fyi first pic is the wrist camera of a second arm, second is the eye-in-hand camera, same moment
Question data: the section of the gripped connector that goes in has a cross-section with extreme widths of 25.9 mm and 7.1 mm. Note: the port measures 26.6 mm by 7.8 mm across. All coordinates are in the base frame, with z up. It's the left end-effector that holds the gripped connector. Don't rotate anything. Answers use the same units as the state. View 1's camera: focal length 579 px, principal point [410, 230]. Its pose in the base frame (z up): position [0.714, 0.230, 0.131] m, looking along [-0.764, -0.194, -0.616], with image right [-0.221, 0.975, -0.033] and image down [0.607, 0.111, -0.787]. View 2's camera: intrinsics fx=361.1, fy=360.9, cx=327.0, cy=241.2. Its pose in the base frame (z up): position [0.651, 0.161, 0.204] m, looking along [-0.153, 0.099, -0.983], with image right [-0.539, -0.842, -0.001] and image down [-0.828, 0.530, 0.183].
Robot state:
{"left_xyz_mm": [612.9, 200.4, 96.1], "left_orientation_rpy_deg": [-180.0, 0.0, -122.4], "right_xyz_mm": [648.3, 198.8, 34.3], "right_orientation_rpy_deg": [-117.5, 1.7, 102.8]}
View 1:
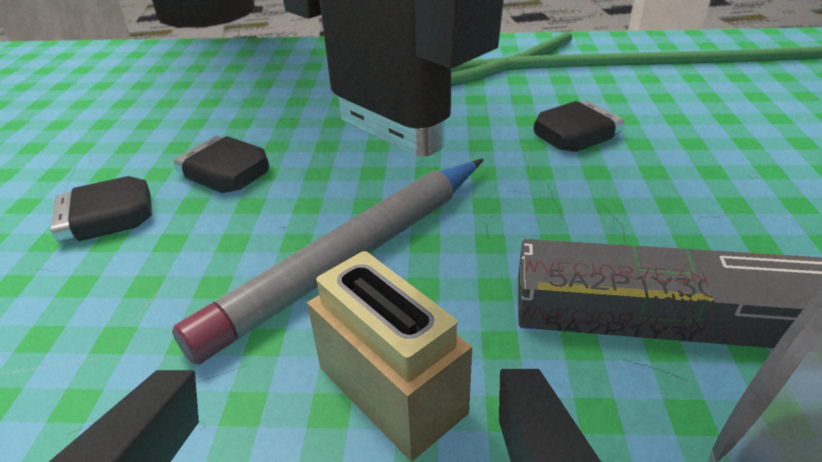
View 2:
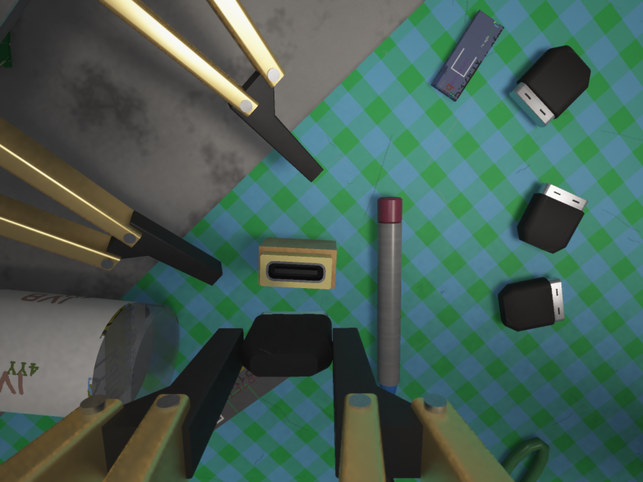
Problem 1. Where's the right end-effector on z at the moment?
34.3
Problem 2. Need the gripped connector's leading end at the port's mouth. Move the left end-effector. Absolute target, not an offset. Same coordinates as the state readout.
[620.9, 198.6, 55.9]
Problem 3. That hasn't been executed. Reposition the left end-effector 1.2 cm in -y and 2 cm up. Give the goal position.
[612.9, 188.4, 116.1]
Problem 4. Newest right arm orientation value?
[-117.5, 1.7, 102.8]
